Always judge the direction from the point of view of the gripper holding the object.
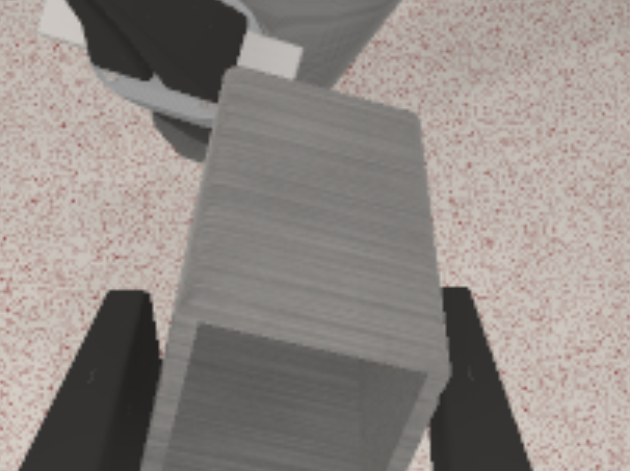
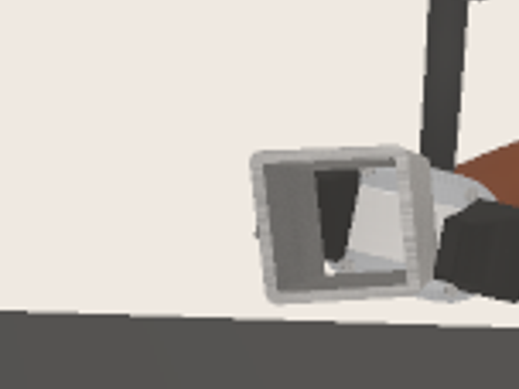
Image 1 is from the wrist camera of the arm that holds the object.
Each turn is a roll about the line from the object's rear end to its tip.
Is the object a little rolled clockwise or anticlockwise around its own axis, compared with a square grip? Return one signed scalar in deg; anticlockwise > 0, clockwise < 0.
-17
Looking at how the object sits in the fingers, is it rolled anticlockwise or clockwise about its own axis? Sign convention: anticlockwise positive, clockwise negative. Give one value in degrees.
-17
